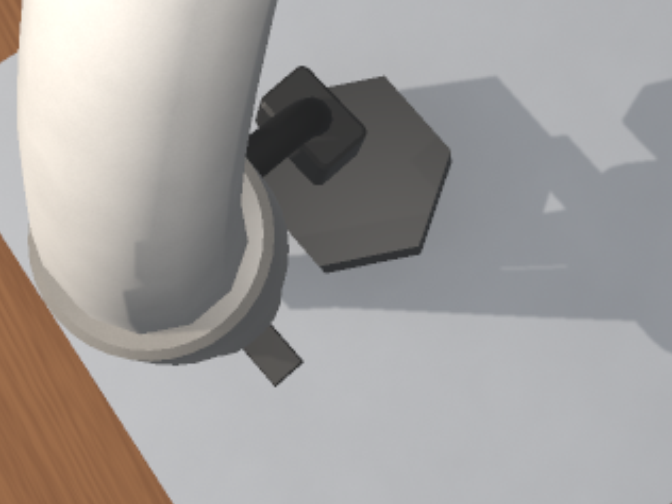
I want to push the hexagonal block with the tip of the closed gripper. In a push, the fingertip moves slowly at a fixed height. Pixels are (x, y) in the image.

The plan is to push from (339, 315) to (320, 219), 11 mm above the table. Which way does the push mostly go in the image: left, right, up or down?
up

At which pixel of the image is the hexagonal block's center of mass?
(354, 176)

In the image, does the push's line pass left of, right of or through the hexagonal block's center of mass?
Left of it

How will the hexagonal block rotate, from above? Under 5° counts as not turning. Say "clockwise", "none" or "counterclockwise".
clockwise
